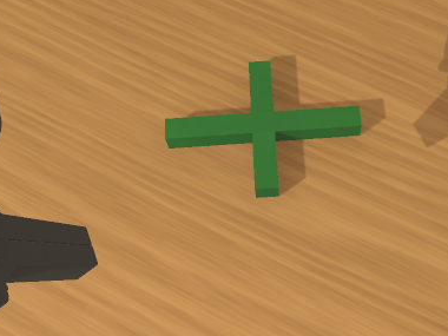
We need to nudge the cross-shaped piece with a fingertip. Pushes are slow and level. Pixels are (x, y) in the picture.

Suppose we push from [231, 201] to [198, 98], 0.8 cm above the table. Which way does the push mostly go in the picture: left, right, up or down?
up

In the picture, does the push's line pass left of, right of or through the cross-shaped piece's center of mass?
Left of it

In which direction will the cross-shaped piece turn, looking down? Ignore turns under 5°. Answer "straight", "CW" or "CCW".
CW
